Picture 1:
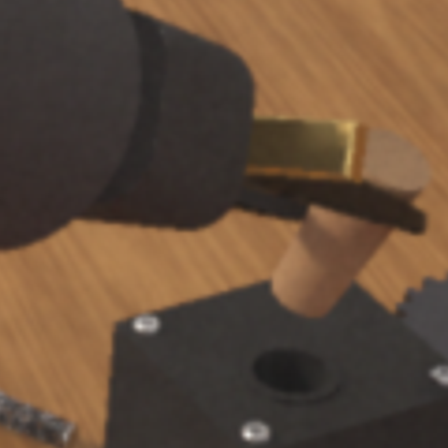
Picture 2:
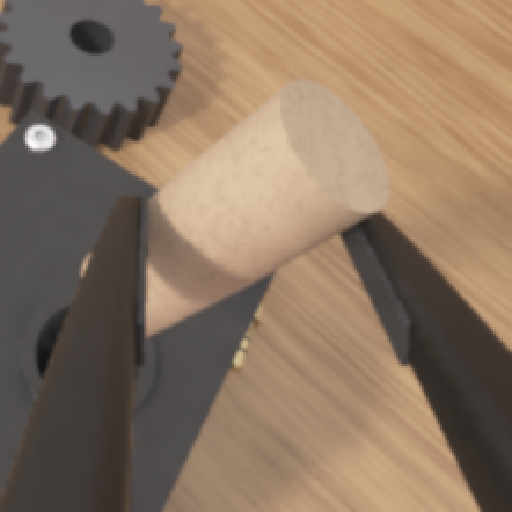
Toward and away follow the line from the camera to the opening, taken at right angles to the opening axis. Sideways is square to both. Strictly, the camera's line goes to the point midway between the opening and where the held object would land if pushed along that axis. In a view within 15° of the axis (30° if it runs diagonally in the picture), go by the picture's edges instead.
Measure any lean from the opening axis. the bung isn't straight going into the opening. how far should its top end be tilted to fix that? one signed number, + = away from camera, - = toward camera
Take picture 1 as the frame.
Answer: +8°

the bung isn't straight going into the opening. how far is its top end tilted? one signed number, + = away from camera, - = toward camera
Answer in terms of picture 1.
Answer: -8°

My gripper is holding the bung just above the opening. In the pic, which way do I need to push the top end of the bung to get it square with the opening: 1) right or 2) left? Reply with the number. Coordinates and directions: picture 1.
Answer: 2

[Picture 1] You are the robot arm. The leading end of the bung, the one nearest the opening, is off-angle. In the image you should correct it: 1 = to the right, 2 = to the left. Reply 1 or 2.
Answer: 1
